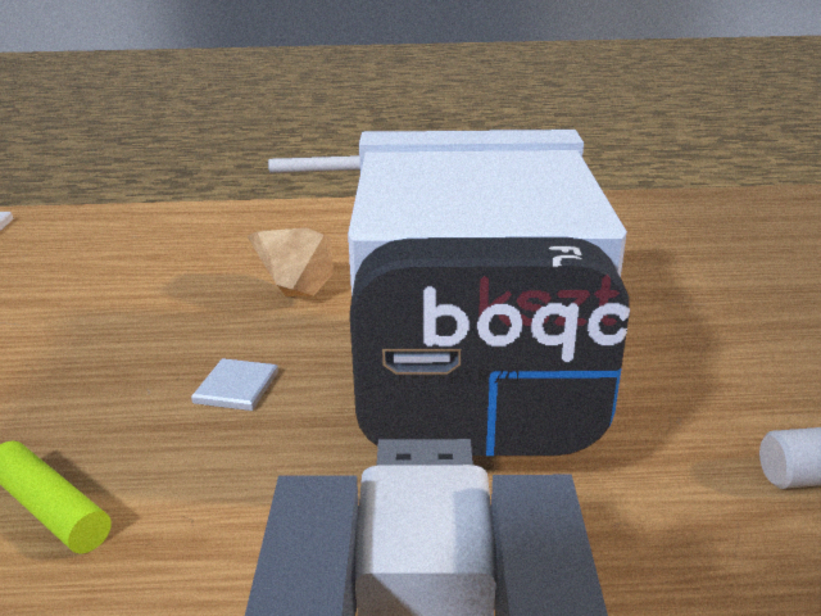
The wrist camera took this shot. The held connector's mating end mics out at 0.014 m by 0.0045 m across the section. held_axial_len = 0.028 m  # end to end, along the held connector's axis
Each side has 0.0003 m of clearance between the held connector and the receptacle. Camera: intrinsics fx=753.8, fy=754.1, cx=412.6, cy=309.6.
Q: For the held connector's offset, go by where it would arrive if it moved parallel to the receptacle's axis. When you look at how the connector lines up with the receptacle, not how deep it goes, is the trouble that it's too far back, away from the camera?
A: No

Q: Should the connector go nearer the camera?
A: No

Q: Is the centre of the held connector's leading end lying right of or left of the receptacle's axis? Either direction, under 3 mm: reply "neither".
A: neither

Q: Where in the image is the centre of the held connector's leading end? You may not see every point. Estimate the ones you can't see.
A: (424, 449)

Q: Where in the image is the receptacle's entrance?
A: (421, 361)

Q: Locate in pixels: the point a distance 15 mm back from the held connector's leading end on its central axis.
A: (424, 521)

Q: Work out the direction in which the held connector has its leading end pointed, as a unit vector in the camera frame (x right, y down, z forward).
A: [0.01, -0.49, 0.87]

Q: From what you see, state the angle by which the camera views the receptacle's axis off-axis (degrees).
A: 33

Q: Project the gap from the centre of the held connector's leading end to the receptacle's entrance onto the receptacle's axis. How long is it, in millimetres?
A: 35 mm

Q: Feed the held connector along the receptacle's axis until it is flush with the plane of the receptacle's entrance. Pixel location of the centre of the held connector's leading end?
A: (423, 333)

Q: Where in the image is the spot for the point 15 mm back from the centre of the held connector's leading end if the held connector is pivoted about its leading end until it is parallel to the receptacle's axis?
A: (424, 521)
